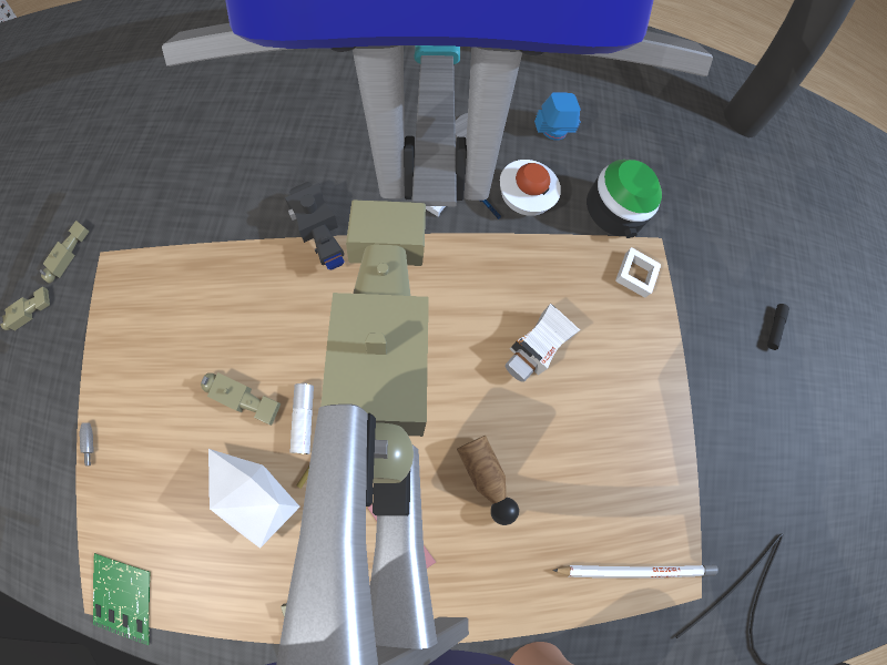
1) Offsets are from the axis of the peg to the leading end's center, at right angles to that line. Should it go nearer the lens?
Yes
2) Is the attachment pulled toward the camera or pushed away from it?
pushed
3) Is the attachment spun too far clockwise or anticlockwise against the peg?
clockwise
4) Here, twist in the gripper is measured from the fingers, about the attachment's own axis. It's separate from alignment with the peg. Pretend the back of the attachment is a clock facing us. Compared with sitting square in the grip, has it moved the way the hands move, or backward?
It has moved the way the hands move, 20.1°.
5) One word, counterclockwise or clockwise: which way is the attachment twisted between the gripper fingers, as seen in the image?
clockwise
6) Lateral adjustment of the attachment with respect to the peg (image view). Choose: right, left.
Right
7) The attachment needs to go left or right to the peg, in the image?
Right
